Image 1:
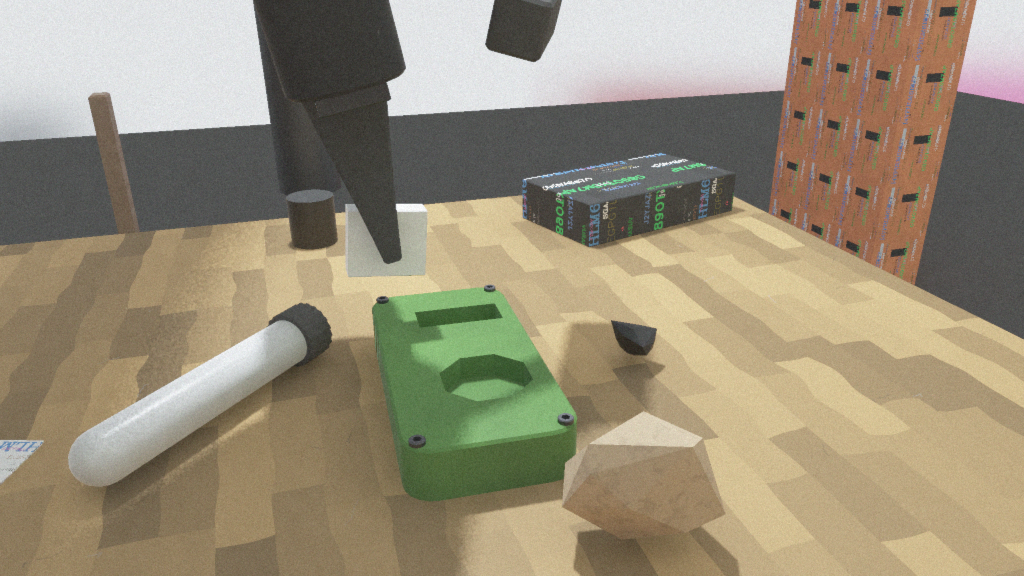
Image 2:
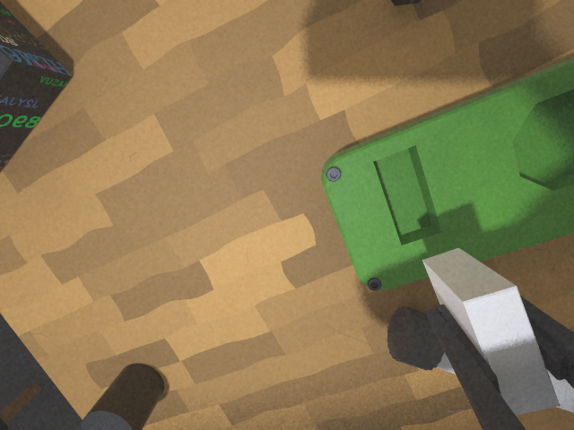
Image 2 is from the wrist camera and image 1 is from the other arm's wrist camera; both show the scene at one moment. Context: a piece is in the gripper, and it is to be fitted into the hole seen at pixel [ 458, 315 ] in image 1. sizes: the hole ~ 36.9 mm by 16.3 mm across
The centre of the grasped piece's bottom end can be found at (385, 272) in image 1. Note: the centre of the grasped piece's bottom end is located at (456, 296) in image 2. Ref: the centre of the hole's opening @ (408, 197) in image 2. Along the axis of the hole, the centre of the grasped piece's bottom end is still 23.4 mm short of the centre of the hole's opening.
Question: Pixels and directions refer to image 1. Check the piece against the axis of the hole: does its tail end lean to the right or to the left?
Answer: Right
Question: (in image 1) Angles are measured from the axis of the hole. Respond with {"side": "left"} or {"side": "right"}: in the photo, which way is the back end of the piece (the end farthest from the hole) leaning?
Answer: {"side": "right"}
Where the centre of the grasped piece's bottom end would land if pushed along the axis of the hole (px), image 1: (389, 321)
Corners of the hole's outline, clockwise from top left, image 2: (373, 161), (415, 145), (441, 232), (401, 245)
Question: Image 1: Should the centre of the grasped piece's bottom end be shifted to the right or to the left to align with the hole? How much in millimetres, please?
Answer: Right, 30.4 mm
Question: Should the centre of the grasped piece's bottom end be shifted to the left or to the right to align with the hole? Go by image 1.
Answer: Right
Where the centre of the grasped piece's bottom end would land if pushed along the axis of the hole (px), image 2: (426, 265)
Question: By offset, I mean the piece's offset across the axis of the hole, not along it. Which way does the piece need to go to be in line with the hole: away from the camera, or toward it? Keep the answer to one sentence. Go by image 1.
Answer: It needs to go away from the camera.
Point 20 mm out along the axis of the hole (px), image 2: (430, 210)
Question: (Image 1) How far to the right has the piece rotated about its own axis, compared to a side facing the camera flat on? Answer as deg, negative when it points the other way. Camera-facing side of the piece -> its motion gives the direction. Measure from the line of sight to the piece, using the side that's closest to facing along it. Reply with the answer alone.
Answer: 8
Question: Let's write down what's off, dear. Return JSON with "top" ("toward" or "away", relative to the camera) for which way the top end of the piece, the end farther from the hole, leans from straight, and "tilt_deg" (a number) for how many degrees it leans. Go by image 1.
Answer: {"top": "away", "tilt_deg": 3}
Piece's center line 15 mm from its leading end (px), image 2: (481, 322)
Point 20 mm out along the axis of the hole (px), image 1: (456, 273)
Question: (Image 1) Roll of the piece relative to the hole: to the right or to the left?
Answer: Right
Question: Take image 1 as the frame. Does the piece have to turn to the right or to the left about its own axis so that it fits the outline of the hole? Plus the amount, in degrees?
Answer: Left, 2 deg
